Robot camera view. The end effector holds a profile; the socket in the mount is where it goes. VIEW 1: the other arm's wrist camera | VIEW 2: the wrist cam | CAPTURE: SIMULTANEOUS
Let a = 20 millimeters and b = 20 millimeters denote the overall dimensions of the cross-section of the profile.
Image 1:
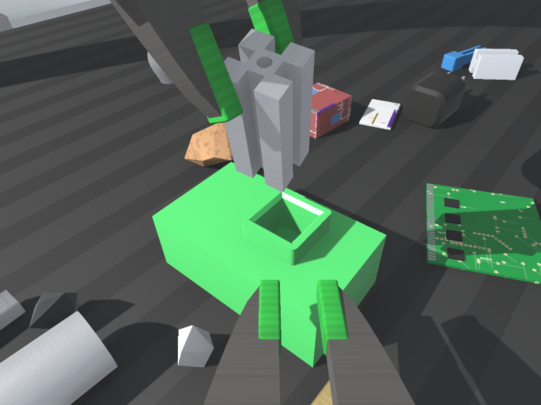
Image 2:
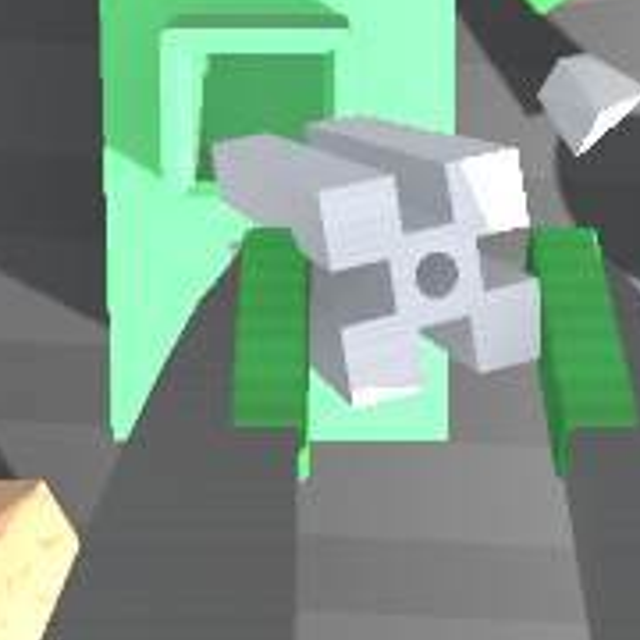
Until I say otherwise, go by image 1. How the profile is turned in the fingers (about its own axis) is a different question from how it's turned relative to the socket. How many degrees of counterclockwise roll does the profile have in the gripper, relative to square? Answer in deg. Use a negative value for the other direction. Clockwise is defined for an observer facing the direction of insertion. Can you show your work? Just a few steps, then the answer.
Across its tip, its midline runs from [250, 150] to [296, 171]
Square in the fingers, that would run from [252, 147] to [293, 174]
So it's rolled about 10° counterclockwise
So: 10

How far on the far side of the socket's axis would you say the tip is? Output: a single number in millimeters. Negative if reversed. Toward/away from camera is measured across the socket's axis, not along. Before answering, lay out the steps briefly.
Image 1: tip at [272, 161], socket at [286, 215]
Image 2: tip at [299, 205], socket at [257, 121]
Let g be the gap along the axis, d the offset away from image 1's camera, and s the offset to the right in image 1
s ≈ -5.4 mm
In image 1 it looks 20.6 mm out along the axis: 0.73 g + 0.69 d + 0.01 s = 20.6
In image 2 it looks 7.1 mm across the axis (right is positive): -0.66 d - 0.75 s = 7.1
Solving: g = 32.7 mm, d = -4.6 mm
So: -4.6

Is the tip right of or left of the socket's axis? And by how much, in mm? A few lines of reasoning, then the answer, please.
Tip at [272, 161], socket at [286, 215]
Gap along the axis ≈ 32.9 mm
Pushed straight in, it lands at [274, 223]
Its miss has a component of 12.3 px left
Scale that way ≈ 2.3 px/mm
Offset = 12.3 / 2.3 = 5.3 mm
So: 5.3 mm left

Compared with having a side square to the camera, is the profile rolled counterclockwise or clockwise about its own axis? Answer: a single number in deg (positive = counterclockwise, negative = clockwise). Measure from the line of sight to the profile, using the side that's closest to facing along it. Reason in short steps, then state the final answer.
Across its tip, its midline runs from [250, 150] to [296, 171]
Square to the camera, that would run from [246, 163] to [299, 158]
So it's rolled about 34° clockwise
So: -34

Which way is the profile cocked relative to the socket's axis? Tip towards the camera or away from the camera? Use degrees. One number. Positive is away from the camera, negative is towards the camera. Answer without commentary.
21

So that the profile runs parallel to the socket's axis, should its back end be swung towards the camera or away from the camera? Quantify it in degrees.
21 deg away

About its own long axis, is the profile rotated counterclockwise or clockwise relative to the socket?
counterclockwise

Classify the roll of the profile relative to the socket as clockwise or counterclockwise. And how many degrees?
8 deg counterclockwise
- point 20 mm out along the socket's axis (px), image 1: [286, 180]
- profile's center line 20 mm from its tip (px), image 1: [269, 127]
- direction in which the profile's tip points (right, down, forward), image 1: [0.05, 0.47, 0.88]
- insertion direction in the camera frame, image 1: [0.03, 0.75, 0.66]
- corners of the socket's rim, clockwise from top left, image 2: [189, 56], [324, 56], [324, 185], [192, 185]
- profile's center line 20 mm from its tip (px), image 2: [347, 230]
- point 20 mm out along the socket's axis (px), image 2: [250, 163]
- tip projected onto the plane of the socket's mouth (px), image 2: [303, 130]
